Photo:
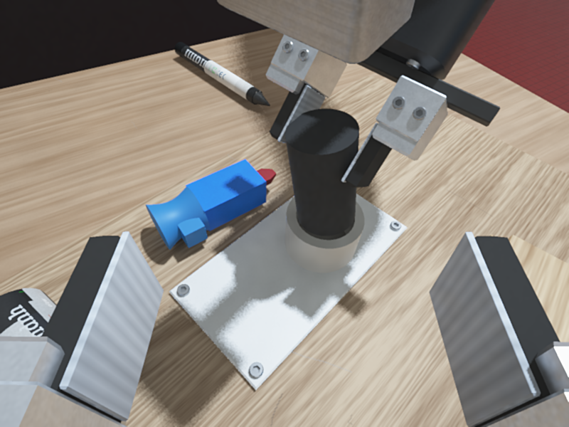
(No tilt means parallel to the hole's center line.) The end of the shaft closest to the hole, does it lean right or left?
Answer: It leans right.
